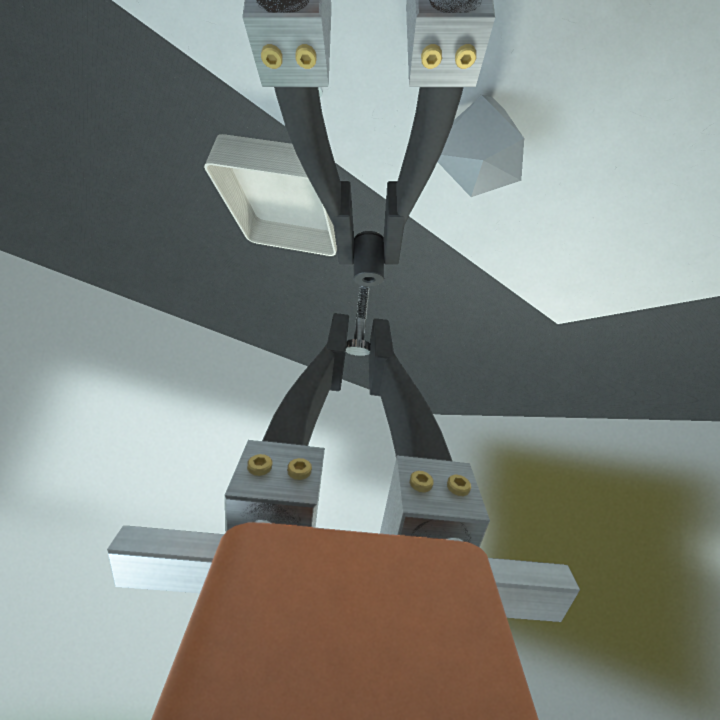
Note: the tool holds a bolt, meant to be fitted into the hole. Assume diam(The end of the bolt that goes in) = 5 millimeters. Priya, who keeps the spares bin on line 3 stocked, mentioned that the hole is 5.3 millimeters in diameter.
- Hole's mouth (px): (368, 279)
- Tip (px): (364, 288)
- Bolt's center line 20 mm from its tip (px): (360, 326)
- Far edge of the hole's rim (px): (368, 282)
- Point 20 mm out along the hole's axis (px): (368, 316)
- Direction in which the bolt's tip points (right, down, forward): [0.09, -0.94, 0.32]
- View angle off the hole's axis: 63°
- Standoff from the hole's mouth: 7 mm
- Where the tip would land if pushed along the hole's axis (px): (364, 274)
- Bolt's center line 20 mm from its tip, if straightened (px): (364, 327)

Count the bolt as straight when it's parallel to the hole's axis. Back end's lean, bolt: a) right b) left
b

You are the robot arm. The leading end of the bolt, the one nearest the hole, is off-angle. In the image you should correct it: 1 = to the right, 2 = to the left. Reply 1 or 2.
2

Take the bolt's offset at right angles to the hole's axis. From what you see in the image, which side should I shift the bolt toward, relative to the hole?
The right

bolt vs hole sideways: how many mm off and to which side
2 mm, left

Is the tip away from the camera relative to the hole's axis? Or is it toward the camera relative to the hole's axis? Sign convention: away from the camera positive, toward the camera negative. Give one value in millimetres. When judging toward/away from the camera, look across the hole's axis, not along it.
-5

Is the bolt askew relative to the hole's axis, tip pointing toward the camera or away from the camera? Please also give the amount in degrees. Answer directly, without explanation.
3° away
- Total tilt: 6°
